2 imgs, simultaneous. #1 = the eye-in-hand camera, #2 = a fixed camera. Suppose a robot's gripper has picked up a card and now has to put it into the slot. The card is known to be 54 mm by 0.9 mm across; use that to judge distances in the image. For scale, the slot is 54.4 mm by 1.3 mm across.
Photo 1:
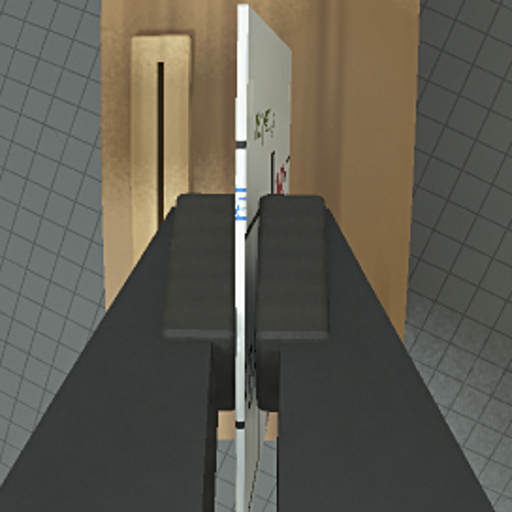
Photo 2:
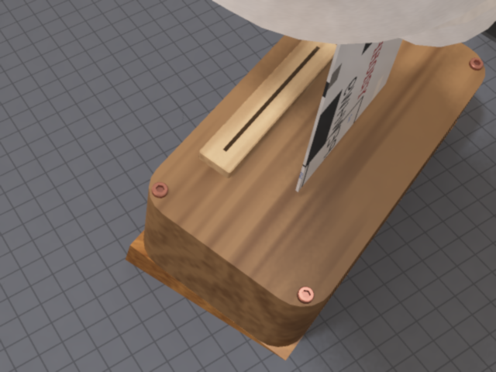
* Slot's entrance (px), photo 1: (160, 197)
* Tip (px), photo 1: (286, 186)
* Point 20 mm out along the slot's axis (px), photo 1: (144, 212)
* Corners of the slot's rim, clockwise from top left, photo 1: (156, 66), (163, 66), (165, 322), (159, 322)
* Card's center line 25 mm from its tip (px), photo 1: (279, 204)
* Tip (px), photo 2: (342, 134)
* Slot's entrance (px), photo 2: (273, 96)
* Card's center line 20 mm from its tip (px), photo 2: (355, 96)
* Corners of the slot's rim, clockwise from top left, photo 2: (315, 47), (318, 49), (228, 149), (224, 147)
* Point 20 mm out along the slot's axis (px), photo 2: (285, 58)
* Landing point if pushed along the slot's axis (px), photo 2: (342, 135)
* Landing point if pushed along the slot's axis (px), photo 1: (286, 186)
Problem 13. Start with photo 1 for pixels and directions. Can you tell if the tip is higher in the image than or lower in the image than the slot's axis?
Higher
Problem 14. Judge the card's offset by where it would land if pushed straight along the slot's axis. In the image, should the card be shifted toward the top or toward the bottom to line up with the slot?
Toward the bottom
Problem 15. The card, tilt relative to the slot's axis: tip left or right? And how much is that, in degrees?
4° right
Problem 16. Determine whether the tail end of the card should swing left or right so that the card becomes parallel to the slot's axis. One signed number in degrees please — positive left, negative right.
-4
